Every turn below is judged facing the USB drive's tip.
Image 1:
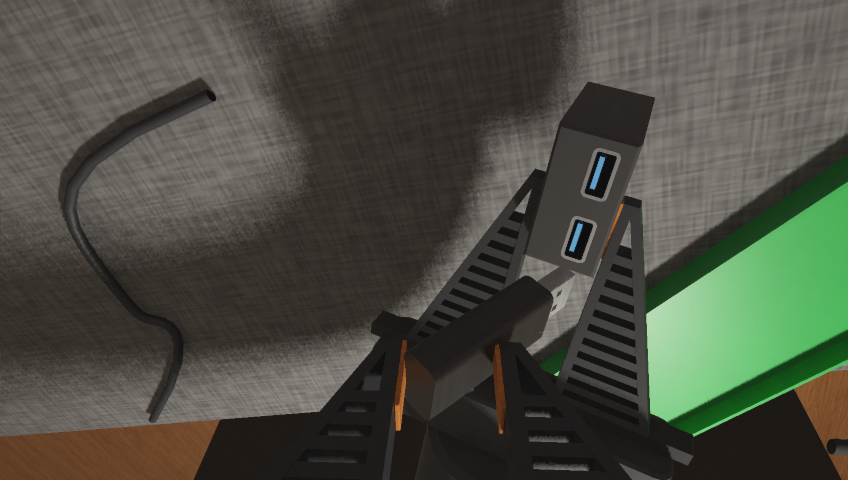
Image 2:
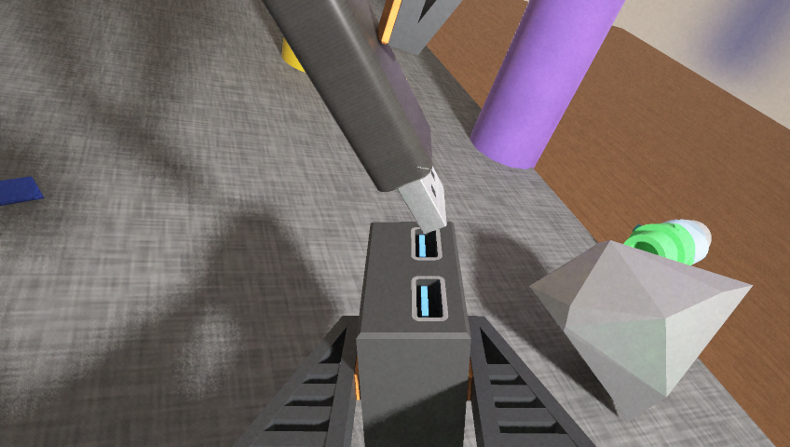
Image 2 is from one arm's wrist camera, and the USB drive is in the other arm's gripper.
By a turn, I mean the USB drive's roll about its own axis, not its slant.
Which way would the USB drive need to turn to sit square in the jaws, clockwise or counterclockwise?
clockwise
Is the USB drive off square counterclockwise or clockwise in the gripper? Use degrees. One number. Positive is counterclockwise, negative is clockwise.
8
